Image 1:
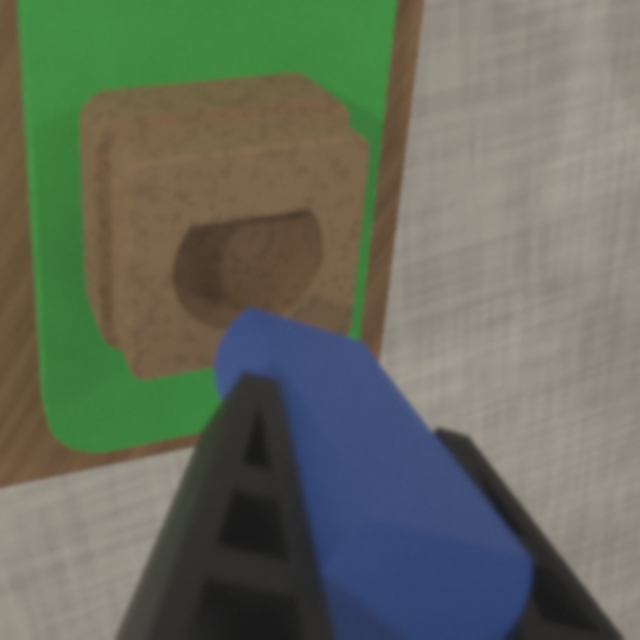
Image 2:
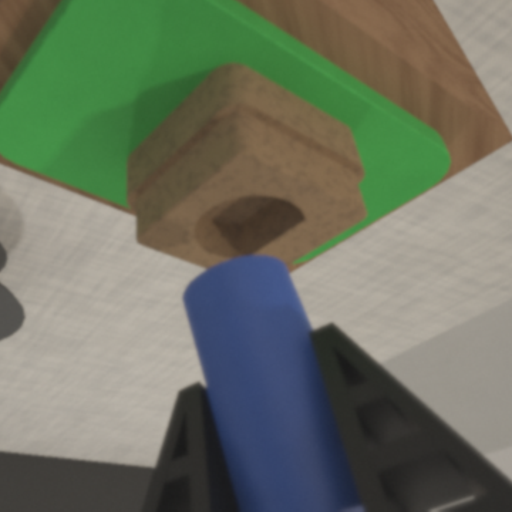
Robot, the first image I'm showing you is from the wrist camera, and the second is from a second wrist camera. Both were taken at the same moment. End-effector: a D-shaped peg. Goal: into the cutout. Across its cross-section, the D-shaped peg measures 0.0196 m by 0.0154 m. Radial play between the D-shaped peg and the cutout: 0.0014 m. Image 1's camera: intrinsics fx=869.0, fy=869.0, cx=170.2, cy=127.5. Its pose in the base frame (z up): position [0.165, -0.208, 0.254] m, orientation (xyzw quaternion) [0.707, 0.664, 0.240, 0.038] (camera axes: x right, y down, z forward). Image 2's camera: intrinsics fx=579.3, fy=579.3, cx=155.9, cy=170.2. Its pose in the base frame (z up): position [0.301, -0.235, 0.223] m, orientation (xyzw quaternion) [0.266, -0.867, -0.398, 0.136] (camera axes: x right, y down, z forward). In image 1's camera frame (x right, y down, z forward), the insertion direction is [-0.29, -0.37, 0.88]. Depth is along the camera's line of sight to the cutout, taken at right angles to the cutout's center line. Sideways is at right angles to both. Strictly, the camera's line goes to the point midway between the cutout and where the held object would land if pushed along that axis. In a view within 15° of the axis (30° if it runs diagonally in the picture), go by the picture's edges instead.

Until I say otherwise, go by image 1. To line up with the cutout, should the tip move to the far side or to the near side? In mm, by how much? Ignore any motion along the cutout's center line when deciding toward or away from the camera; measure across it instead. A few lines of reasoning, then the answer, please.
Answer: Image 1: tip at (289, 363), cutout at (249, 261)
Image 2: tip at (235, 286), cutout at (249, 229)
Let g be the gap along the axis, d the offset away from image 1's camera, and s the offset to the right in image 1
s ≈ -3.3 mm
In image 1 it looks 13.1 mm out along the axis: 0.62 g + 0.79 d + 0.02 s = 13.1
In image 2 it looks 9.7 mm out along the axis: 0.83 g - 0.15 d + 0.53 s = 9.7
Solving: g = 14.7 mm, d = 5.1 mm
Answer: 5.1 mm to the near side
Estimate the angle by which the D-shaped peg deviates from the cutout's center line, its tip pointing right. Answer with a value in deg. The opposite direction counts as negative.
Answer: 2
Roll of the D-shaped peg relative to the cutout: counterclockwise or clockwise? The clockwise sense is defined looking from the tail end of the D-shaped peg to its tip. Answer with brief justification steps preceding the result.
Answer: Across its tip, its midline runs from (265, 415) to (314, 309)
Matched to the cutout, that would run from (289, 417) to (290, 307)
So it's rolled about 23° clockwise
Answer: Clockwise
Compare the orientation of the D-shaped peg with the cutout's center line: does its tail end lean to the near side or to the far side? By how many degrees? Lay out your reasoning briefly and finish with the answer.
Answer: Tip at (289, 363)
30 mm back along its center line: (384, 526)
If it were straight, that would be at (417, 555)
The difference has a component of 37.1 px to the near side
At about 6.65 px/mm, that's 37.1 / 6.65 = 5.6 mm
Its tail end leans asin(5.6 / 30) = 11° that way, so its tip points to the far side
Answer: 11° to the near side
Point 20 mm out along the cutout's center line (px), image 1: (312, 348)
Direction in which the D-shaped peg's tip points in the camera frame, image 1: [-0.16, -0.25, 0.95]
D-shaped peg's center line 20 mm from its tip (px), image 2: (273, 396)
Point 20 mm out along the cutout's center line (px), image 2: (263, 322)
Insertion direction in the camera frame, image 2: [-0.02, -0.76, 0.65]
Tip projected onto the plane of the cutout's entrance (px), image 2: (226, 219)
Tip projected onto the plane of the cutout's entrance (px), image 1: (247, 299)
